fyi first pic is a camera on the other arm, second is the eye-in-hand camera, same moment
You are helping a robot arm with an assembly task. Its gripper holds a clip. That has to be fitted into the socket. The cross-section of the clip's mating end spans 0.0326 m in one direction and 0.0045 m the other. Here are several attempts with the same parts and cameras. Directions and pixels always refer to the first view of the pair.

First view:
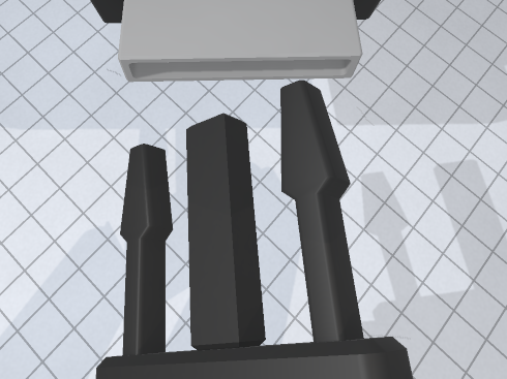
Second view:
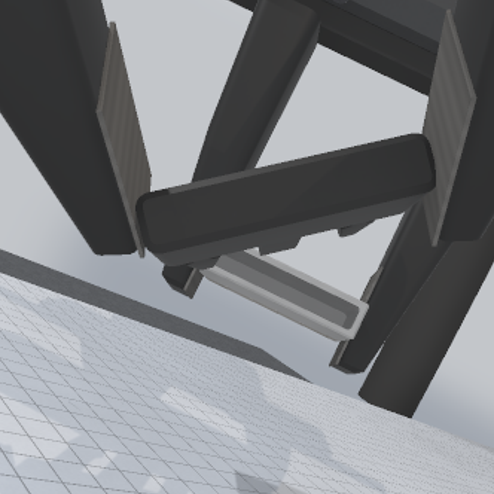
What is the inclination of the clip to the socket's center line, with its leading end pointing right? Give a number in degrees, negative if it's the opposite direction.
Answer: -3
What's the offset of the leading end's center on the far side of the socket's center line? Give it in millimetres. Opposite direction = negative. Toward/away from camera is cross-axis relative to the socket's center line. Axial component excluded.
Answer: -5.5
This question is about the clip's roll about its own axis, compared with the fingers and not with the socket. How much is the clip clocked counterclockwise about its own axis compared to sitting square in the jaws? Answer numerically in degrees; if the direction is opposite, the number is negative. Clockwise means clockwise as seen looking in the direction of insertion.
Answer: 11
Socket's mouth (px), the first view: [240, 69]

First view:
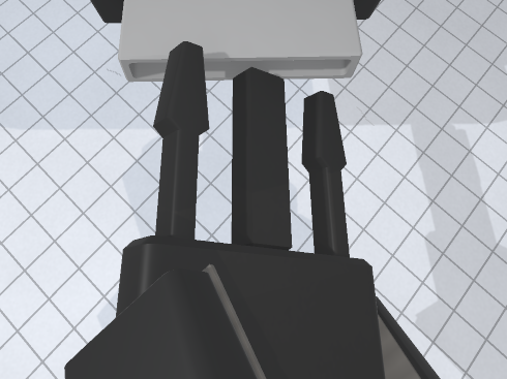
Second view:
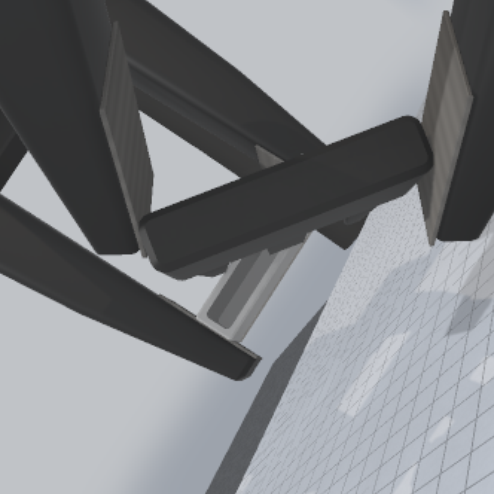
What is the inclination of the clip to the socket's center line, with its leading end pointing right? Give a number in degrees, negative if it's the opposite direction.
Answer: 2
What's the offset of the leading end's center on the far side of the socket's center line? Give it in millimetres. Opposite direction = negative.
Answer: 1.7
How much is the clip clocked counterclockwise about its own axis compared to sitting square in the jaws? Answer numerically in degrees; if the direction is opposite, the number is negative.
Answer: 19
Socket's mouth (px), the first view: [240, 69]

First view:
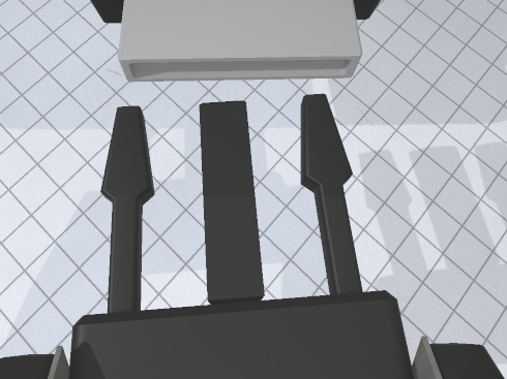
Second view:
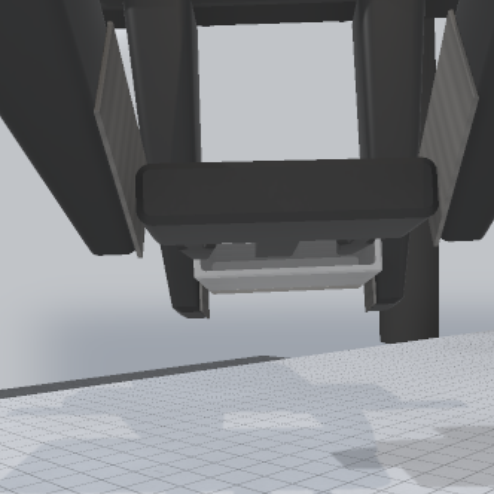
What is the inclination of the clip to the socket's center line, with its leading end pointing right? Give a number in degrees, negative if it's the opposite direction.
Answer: -3
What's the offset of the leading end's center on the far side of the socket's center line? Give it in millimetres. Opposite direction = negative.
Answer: -1.0
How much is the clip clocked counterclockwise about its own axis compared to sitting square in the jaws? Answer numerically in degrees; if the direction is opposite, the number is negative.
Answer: 0
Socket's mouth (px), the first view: [240, 69]

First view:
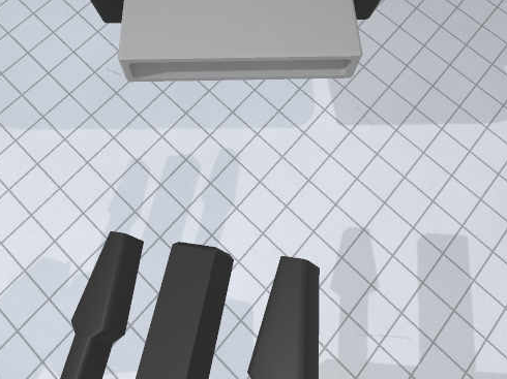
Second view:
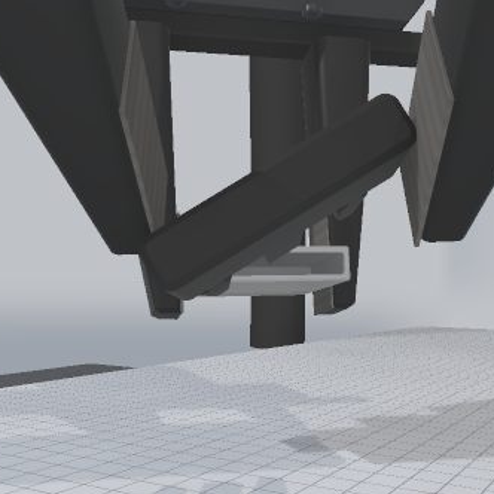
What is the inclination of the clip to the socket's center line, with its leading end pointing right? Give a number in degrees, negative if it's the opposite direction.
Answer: 14
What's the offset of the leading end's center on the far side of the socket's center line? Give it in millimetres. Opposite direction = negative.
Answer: -0.1
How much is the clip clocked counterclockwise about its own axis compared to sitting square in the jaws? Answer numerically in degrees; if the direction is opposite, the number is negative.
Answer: 29
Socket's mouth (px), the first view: [240, 69]

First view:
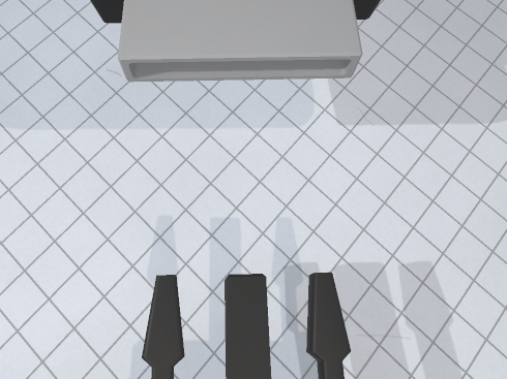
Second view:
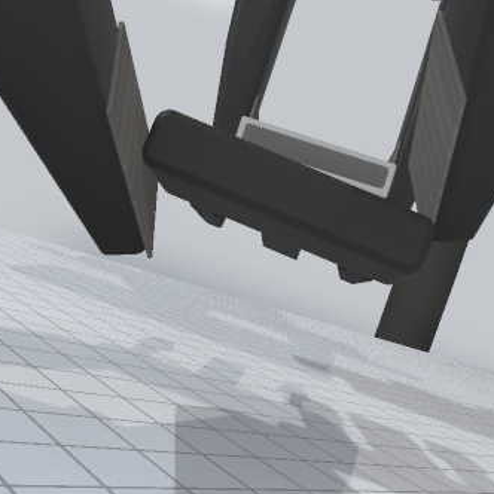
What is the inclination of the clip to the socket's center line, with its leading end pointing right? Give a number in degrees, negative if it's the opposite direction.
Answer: 0
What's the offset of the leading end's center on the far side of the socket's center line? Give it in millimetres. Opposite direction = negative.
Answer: 24.2
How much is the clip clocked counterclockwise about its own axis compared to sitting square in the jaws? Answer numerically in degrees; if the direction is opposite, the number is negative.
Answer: -25
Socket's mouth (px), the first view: [240, 69]
